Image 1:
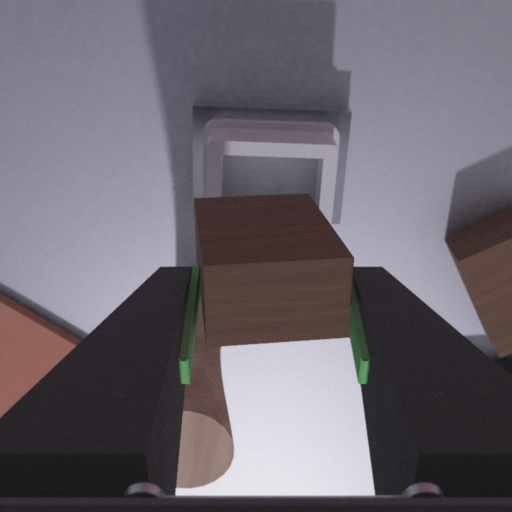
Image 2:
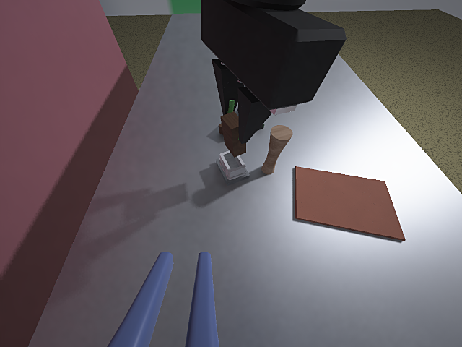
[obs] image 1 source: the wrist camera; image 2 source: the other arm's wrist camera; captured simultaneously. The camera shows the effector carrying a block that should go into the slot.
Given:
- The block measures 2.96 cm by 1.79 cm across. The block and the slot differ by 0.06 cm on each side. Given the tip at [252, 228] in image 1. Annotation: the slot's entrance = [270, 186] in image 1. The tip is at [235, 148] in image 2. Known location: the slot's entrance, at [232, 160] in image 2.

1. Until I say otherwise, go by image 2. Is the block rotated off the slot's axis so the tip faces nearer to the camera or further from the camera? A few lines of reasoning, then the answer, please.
If it were straight, the block would be seen about 43° from end-on
It's seen about 47° from end-on
Its tail end leans 47 - 43 = 4° further from the camera, so its tip points nearer to the camera
Answer: Nearer
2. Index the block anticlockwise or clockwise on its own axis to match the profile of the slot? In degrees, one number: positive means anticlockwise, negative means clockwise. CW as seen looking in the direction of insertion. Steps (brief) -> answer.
Across its tip, its midline runs from [229, 150] to [240, 145]
Matched to the slot, that would run from [229, 150] to [241, 146]
So it's rolled about 2° anticlockwise
Answer: -2
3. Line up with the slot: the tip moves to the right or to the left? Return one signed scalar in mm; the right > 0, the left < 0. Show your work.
Tip at [235, 148], slot at [232, 160]
Gap along the axis ≈ 32.6 mm
Pushed straight in, it lands at [233, 162]
Its miss has a component of 1.7 px to the right
Scale that way ≈ 0.65 px/mm
Offset = 1.7 / 0.65 = 2.6 mm
Answer: -2.6
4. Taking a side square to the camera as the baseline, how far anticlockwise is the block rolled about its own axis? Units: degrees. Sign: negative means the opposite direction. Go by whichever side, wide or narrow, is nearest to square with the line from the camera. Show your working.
Across its tip, its midline runs from [229, 150] to [240, 145]
Square to the camera, that would run from [228, 149] to [241, 147]
So it's rolled about 23° anticlockwise
Answer: 23
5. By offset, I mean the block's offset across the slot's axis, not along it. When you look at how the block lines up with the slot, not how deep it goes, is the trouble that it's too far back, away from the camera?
No
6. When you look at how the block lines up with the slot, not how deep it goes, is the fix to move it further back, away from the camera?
Yes
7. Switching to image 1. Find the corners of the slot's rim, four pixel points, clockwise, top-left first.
[221, 154], [323, 158], [318, 216], [220, 213]
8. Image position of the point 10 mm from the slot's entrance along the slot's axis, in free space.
[271, 198]
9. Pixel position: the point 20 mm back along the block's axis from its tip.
[262, 256]
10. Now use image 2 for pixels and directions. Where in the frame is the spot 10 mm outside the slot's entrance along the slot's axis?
[232, 155]
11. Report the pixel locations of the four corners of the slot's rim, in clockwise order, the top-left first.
[223, 154], [233, 151], [242, 165], [230, 169]
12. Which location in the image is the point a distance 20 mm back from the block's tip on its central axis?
[234, 136]
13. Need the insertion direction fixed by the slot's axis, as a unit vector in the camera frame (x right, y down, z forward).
[0.01, 0.54, 0.84]
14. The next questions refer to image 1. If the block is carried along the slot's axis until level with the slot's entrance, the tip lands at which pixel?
[252, 185]
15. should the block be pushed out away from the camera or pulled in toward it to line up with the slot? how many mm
pushed out away from the camera, 0.6 mm
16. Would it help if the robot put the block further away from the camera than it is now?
Yes
